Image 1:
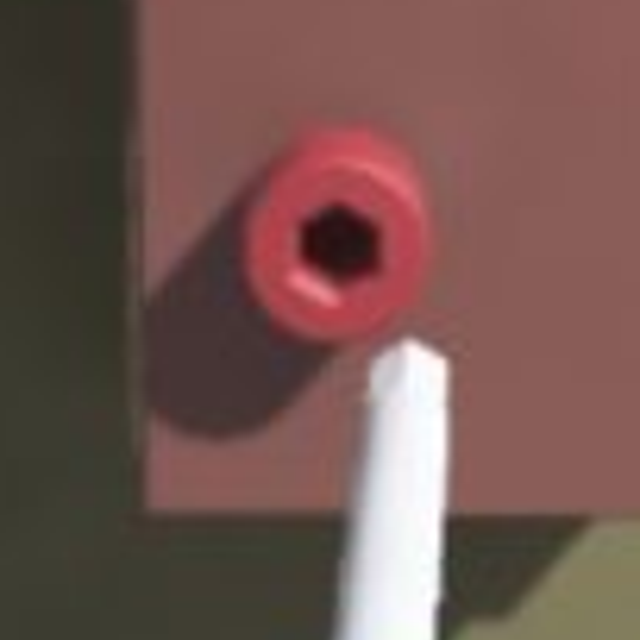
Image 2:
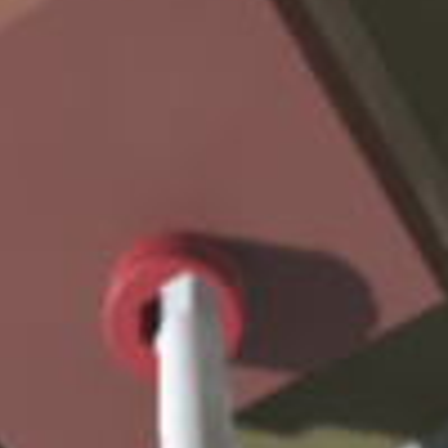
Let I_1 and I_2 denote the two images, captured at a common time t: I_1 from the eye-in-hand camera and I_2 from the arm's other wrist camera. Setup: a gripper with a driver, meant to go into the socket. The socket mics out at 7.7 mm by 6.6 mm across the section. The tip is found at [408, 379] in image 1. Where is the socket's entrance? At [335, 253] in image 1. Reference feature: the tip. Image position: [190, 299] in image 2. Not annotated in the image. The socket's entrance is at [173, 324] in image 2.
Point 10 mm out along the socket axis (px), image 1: [336, 290]
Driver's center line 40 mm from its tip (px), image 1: [388, 582]
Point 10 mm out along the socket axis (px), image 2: [169, 359]
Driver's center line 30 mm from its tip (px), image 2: [197, 429]
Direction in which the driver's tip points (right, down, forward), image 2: [-0.01, -0.55, 0.84]
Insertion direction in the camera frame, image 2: [0.06, -0.52, 0.86]
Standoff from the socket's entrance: 13.0 mm
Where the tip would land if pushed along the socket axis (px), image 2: [194, 254]
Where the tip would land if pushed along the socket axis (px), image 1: [403, 328]

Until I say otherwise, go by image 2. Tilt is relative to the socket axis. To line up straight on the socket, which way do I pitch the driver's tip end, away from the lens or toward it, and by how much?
Away from the lens, 2°

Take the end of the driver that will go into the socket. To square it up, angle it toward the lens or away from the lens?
Away from the lens

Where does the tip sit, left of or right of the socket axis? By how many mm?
Right, 1.5 mm

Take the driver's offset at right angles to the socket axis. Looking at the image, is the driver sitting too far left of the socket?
No

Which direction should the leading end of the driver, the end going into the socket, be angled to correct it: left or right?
right

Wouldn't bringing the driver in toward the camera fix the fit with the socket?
No

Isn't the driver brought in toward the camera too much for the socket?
Yes

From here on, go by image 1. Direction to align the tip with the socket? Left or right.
Left

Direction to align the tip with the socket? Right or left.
Left

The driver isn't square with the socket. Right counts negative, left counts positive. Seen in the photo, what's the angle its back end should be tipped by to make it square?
-4°

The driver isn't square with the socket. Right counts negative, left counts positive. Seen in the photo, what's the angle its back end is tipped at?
4°
